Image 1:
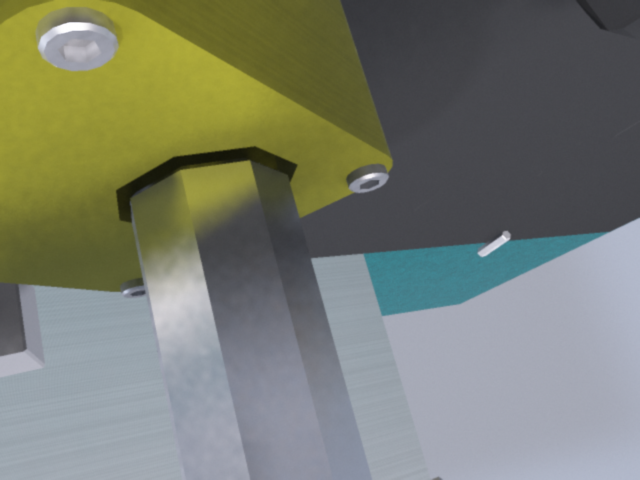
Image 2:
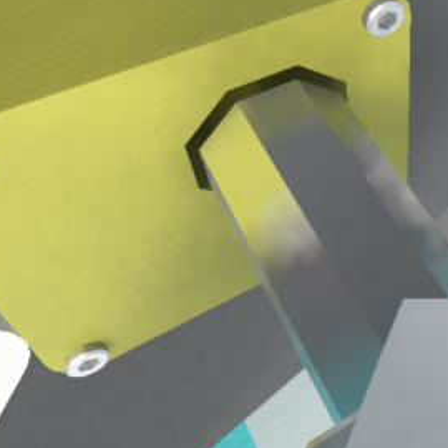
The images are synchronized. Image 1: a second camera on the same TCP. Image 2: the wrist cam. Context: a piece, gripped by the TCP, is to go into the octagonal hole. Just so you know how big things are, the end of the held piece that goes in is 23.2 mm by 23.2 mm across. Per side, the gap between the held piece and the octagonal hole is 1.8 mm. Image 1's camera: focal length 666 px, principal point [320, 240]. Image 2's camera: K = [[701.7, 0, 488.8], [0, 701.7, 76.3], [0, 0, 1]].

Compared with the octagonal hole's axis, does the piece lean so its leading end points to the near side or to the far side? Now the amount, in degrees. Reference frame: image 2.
0°
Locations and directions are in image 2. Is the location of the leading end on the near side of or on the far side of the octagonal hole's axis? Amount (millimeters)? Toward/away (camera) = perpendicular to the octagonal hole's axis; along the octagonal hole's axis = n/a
0.0 mm
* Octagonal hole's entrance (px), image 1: [207, 192]
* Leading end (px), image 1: [207, 193]
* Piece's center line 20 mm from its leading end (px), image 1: [237, 318]
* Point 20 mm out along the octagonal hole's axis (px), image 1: [236, 317]
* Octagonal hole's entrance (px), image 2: [274, 134]
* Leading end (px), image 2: [273, 135]
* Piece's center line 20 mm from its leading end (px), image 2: [329, 224]
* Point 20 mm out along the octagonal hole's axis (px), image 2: [328, 223]
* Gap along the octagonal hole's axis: 0.2 mm
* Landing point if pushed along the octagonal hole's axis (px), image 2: [273, 134]
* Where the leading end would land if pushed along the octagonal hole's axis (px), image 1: [207, 192]
